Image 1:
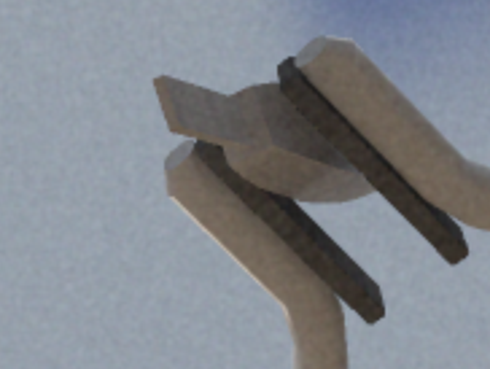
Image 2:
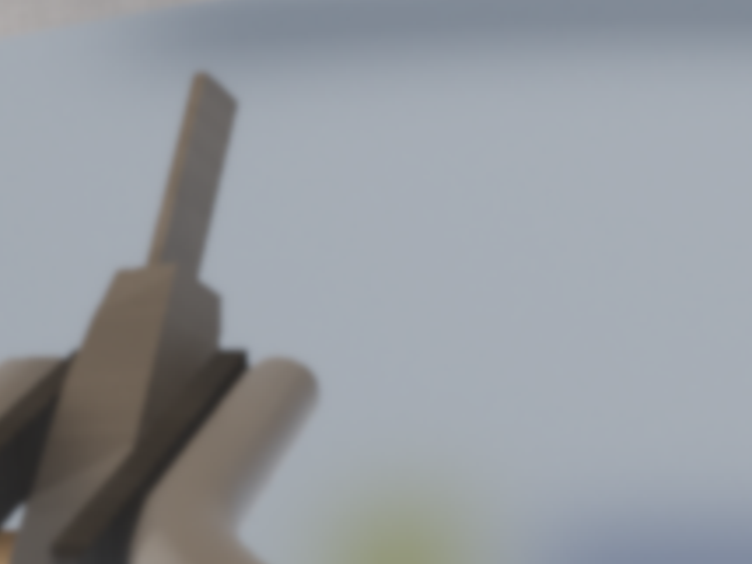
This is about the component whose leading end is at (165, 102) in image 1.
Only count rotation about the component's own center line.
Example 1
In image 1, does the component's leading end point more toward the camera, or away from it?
Toward
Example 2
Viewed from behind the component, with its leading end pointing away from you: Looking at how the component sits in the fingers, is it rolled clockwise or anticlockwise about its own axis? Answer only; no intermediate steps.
Anticlockwise
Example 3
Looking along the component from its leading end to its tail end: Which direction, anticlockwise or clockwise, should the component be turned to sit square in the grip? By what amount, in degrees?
14° anticlockwise
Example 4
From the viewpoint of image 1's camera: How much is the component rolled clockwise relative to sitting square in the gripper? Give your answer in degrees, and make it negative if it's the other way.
14
